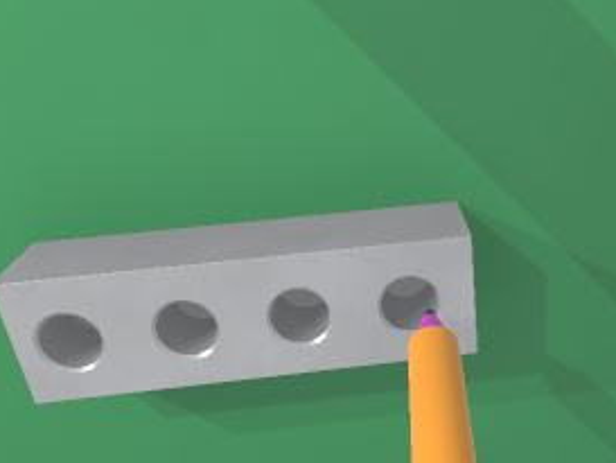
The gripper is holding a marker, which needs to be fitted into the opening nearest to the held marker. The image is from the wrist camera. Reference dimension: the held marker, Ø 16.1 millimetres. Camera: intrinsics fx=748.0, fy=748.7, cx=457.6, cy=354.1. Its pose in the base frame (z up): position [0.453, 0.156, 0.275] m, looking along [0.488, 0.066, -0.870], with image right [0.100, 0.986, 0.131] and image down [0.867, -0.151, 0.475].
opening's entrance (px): (410, 305)
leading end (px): (430, 310)
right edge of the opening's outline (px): (438, 300)
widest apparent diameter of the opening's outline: 58 px
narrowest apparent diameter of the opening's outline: 52 px
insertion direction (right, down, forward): [-0.13, -0.47, 0.87]
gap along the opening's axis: 6.5 mm
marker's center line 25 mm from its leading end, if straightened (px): (438, 345)
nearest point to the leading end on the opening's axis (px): (411, 313)
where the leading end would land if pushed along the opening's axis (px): (428, 302)

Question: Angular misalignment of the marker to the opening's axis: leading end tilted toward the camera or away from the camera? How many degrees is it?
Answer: 3 degrees toward

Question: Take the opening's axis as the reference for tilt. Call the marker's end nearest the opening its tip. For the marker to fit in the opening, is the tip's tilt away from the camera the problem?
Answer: No

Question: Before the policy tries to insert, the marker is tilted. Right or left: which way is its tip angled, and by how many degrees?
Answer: Right, 4 degrees

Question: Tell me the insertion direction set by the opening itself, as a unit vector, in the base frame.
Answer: [0.00, 0.00, -1.00]

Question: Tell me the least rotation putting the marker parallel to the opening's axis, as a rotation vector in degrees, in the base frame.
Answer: [-4, -4, 0]
